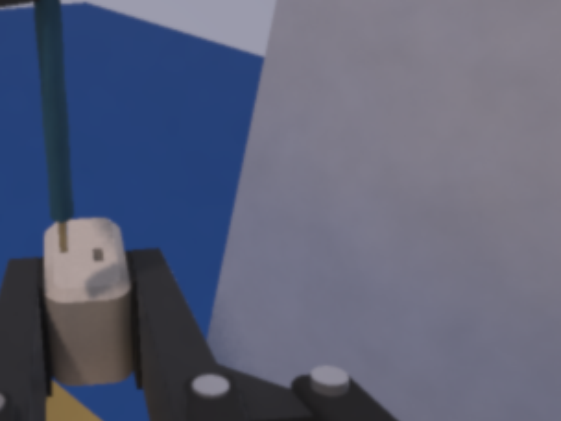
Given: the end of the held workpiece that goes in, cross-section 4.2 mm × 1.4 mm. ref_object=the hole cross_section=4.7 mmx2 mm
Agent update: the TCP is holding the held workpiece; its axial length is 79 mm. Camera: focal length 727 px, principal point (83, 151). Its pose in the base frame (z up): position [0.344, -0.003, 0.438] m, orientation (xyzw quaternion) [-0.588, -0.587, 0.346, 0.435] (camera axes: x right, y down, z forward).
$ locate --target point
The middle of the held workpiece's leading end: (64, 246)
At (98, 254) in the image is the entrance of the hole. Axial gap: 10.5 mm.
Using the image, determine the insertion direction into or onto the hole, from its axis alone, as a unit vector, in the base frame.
[0.00, 0.16, -0.99]

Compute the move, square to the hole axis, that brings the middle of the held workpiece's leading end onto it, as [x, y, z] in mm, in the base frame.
[-13.4, 6.4, 1.1]

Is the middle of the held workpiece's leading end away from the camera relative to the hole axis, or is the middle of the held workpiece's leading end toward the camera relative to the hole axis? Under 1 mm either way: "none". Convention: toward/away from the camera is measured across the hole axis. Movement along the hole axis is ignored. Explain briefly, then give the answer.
Tip at (64, 246), hole at (98, 254)
Gap along the axis ≈ 10.5 mm
Pushed straight in, it lands at (68, 297)
Its miss has a component of 40.5 px toward the camera
Scale that way ≈ 2.97 px/mm
Offset = 40.5 / 2.97 = 13.6 mm
Final answer: Toward

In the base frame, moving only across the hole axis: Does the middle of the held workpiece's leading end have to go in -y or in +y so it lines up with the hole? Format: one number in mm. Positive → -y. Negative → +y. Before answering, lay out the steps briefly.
Move right ≈ 6.0 mm, along [0.03, 0.99, 0.16]
Move away from the camera ≈ 13.7 mm, along [-1.00, 0.03, 0.01]
y: 6.0 × 0.99 + 13.7 × 0.03 = 6.4 mm
Final answer: -6.4

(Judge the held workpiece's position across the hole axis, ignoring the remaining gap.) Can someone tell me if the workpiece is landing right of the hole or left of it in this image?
It's landing left of it.

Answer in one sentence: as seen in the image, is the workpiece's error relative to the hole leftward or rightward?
Its error is leftward.

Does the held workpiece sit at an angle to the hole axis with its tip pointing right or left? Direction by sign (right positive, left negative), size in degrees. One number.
0

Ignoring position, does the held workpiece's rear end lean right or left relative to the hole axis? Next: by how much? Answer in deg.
0°
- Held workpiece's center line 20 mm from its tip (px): (56, 138)
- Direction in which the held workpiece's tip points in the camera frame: [0.05, 0.91, 0.41]
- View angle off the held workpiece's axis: 59°
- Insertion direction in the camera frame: [0.06, 0.92, 0.39]
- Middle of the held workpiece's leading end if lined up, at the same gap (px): (95, 206)
